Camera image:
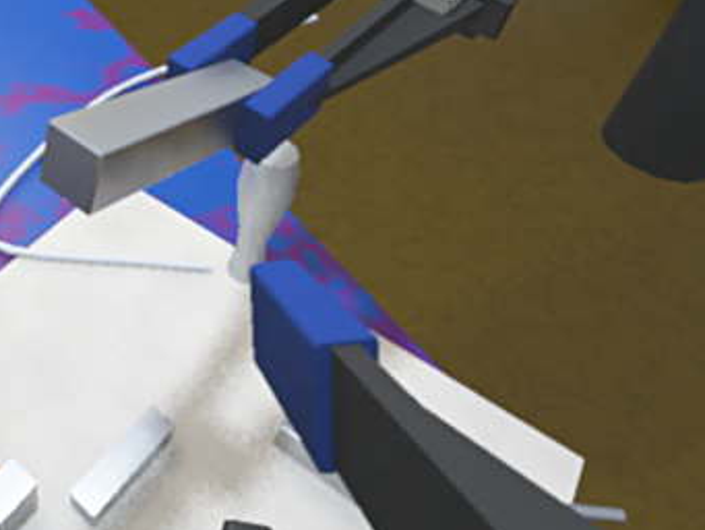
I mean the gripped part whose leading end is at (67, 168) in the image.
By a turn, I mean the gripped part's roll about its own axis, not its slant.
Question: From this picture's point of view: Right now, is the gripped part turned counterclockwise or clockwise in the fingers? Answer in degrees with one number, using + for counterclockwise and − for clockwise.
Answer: +4

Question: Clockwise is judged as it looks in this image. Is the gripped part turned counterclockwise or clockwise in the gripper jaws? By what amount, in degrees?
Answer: counterclockwise, 4°

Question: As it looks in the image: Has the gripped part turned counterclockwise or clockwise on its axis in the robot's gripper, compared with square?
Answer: counterclockwise
